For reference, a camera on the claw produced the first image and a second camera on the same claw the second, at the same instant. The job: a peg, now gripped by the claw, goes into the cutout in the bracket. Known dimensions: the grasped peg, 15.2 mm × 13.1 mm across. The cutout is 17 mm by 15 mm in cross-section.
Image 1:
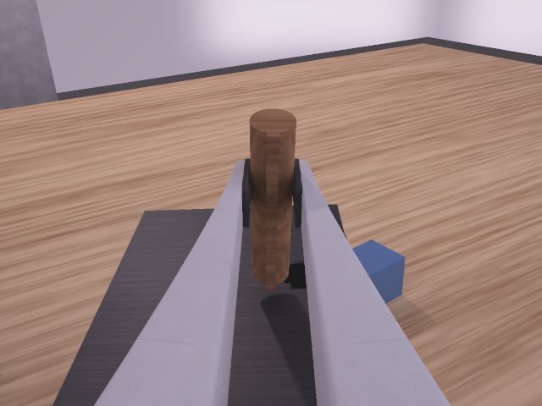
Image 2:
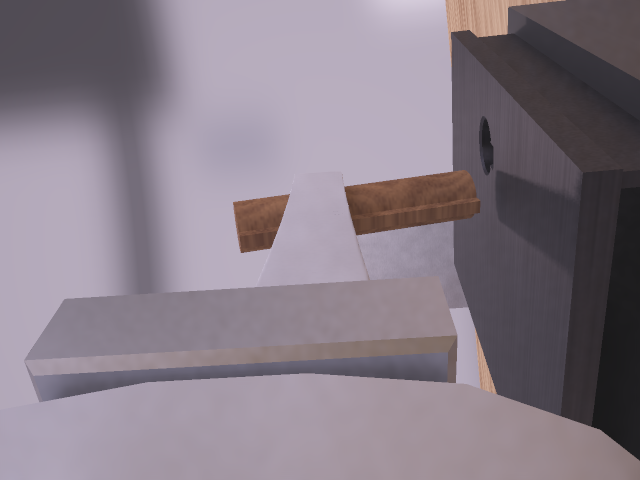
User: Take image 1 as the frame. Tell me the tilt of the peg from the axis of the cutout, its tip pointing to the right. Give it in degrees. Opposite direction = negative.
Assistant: -3

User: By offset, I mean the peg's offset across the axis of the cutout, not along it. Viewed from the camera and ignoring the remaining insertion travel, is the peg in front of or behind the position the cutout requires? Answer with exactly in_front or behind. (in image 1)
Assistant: in_front

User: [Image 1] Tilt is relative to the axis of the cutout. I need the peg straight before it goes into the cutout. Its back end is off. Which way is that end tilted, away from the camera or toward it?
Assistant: Toward the camera.

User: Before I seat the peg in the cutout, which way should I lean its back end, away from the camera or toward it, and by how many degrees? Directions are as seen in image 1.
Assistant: Away from the camera, by 14 degrees.
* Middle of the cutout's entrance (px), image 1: (298, 272)
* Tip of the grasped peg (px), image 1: (270, 271)
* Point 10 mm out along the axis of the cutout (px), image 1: (297, 249)
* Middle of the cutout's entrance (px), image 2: (485, 145)
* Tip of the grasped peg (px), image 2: (466, 194)
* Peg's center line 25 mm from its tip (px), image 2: (376, 207)
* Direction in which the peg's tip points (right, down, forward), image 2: [0.98, -0.15, 0.16]
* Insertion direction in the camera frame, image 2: [0.99, -0.09, -0.07]
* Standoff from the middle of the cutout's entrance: 0.0066 m
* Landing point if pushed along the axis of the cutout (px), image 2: (491, 192)
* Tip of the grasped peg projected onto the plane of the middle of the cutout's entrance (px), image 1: (271, 286)

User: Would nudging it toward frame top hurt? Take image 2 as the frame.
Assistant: No

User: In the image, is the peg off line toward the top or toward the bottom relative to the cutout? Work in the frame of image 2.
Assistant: Toward the bottom
